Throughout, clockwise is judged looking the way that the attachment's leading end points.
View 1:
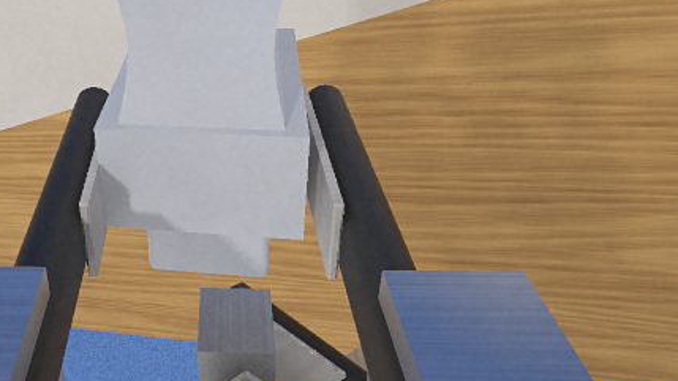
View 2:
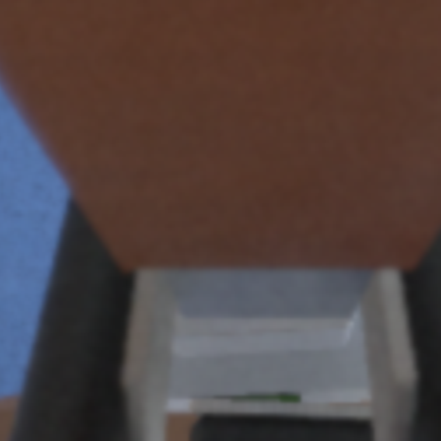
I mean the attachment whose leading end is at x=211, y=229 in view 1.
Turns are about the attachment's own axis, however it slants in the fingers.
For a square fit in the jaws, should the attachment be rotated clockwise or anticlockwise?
anticlockwise
